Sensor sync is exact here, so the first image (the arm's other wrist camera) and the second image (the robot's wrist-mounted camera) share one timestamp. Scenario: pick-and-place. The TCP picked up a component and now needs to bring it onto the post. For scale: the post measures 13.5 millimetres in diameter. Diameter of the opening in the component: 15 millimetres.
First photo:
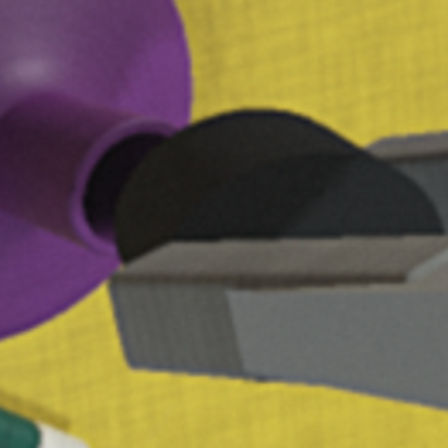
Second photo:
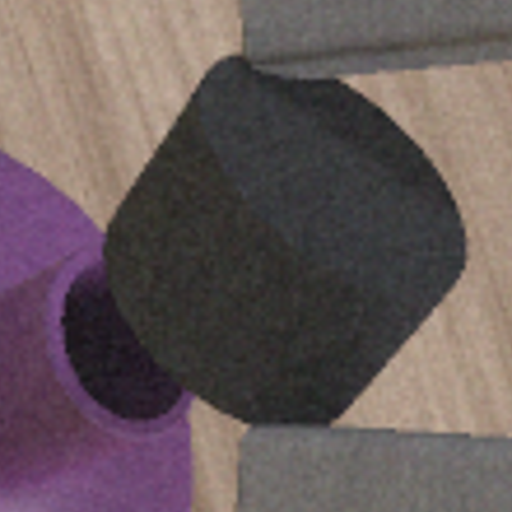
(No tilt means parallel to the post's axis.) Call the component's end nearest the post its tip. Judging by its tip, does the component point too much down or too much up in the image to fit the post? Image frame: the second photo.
down
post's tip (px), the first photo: [136, 189]
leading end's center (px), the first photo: [234, 215]
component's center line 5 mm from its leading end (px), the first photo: [258, 237]
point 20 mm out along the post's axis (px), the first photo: [318, 252]
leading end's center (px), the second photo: [232, 308]
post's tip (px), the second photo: [127, 339]
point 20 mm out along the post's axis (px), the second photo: [332, 237]
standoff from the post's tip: 10.4 mm
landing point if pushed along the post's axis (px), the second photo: [131, 356]
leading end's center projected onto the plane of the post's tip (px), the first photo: [147, 185]
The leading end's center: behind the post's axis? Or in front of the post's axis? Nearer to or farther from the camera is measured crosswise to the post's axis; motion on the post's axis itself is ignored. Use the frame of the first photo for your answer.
behind
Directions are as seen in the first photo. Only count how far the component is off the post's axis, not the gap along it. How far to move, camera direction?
1.0 mm toward the camera.
